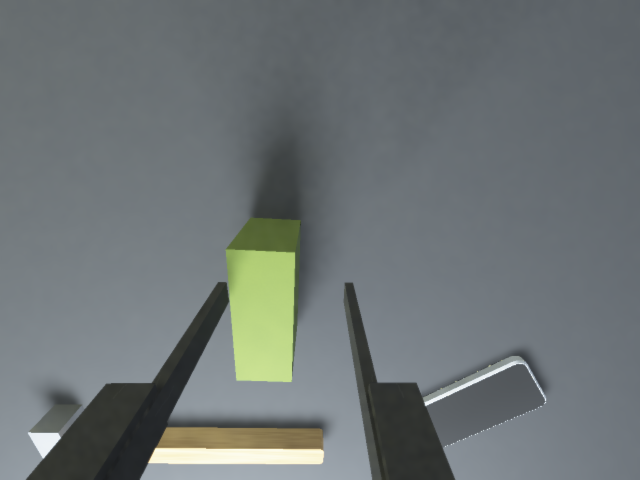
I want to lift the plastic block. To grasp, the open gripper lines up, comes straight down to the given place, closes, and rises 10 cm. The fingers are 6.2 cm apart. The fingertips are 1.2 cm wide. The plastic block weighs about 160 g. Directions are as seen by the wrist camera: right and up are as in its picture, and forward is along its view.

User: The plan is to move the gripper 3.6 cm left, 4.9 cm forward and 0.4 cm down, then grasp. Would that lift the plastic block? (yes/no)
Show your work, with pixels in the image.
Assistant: Open fingertips: (203, 283) and (288, 283)
Their height above the table: 1.1 cm
Way in: a finger hits the plastic block at (287, 330).
Answer: no

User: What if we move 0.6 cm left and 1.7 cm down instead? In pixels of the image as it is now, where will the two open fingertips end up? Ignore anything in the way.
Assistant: (217, 322) and (332, 322)

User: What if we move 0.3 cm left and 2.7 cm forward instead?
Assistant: (238, 282) and (335, 283)

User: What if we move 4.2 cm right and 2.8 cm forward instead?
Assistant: (308, 282) and (404, 282)
